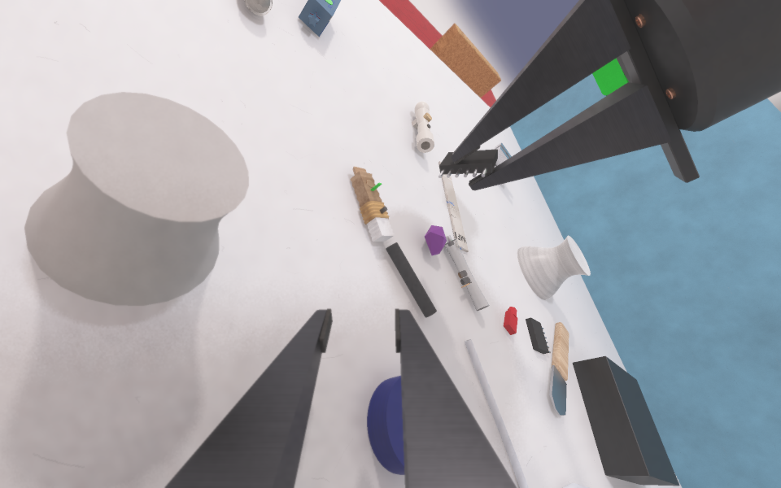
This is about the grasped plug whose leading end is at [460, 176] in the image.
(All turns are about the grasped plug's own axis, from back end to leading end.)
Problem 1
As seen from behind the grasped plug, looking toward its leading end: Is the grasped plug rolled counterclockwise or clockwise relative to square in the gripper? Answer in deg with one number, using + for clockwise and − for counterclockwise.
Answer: -28
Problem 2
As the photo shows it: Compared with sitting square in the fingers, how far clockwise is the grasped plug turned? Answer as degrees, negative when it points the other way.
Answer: 28
